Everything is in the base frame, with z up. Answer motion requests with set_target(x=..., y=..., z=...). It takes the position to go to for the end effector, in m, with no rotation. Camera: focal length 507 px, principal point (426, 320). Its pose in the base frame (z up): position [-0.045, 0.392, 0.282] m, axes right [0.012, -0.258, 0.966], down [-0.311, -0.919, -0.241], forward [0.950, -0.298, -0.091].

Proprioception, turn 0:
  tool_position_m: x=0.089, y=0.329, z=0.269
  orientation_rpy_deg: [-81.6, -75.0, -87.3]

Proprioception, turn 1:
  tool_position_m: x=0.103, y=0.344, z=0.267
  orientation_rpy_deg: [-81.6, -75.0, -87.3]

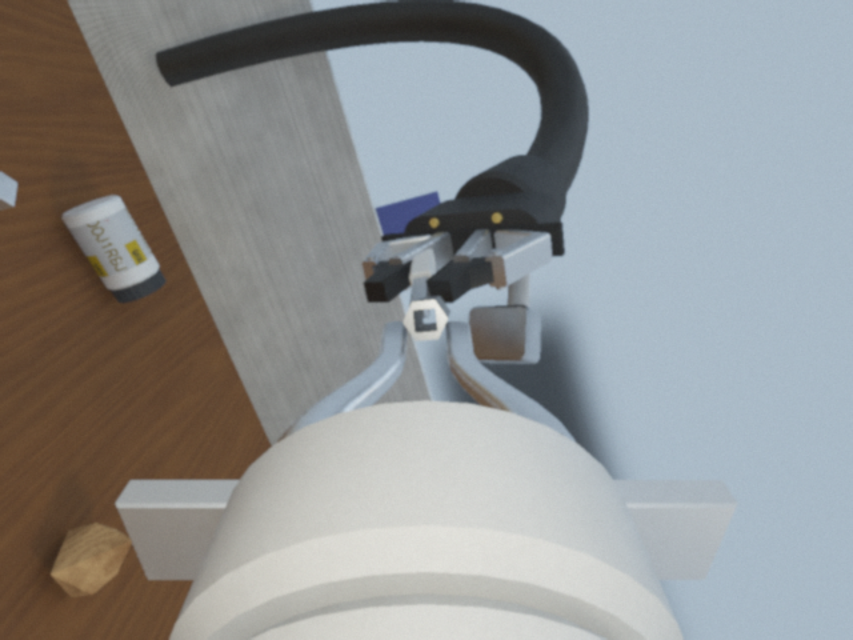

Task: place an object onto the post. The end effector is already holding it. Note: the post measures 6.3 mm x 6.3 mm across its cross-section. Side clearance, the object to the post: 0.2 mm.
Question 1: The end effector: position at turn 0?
x=0.089, y=0.329, z=0.269
